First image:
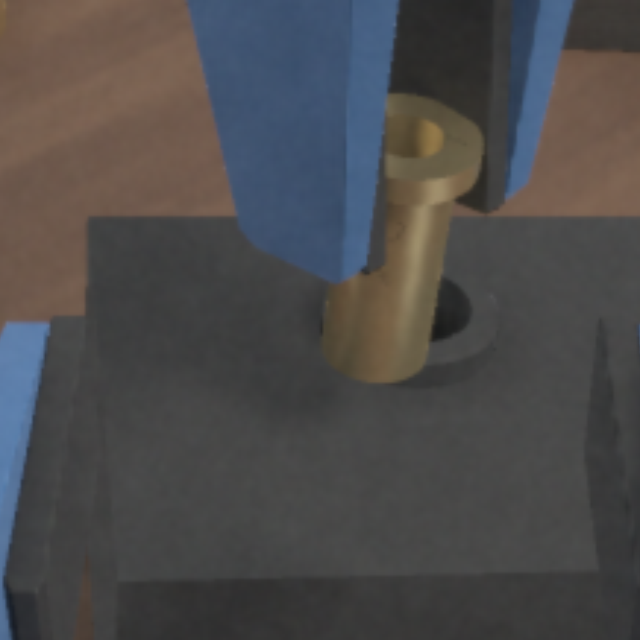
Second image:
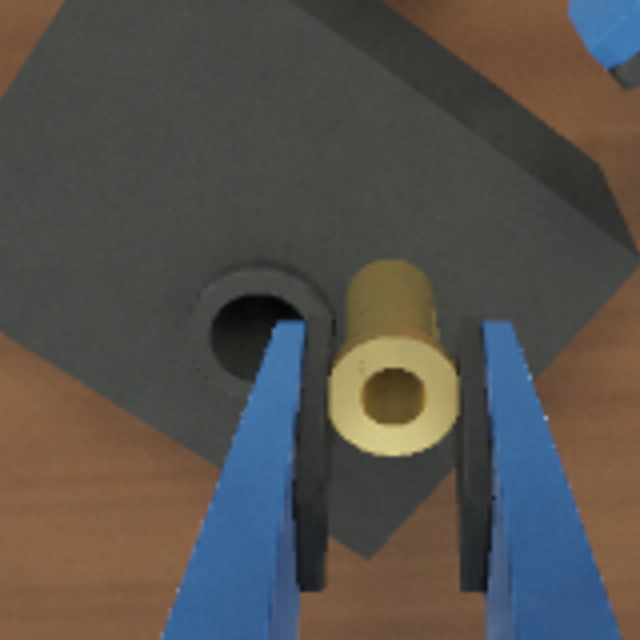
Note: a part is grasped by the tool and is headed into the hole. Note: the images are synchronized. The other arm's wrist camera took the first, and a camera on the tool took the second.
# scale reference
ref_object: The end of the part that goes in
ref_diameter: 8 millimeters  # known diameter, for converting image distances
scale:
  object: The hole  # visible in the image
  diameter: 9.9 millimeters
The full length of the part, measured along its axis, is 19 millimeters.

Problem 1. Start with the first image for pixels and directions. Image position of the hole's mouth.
(412, 304)

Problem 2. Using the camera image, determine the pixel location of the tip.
(374, 349)

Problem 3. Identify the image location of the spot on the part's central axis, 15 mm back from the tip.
(398, 181)

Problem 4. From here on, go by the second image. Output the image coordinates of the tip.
(390, 299)

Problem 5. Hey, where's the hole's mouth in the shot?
(259, 339)

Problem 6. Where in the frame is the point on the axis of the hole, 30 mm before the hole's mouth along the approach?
(234, 507)

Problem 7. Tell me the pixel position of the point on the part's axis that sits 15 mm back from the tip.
(392, 375)

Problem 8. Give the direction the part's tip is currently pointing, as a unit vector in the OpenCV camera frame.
[0.02, -0.54, 0.84]

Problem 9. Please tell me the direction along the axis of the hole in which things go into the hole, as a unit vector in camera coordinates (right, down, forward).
[0.02, -0.54, 0.84]

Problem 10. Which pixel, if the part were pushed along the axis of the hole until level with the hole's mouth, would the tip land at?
(389, 273)

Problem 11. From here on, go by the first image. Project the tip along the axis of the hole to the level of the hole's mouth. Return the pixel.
(364, 409)

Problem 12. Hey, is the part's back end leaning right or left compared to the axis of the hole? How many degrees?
0°

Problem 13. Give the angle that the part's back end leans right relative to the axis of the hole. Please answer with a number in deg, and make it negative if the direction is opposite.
0

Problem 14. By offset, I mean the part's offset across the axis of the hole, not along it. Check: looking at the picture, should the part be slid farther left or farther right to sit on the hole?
Farther right

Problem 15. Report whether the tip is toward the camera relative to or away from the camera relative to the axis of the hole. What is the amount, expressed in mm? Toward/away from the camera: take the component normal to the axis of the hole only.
toward, 14.2 mm
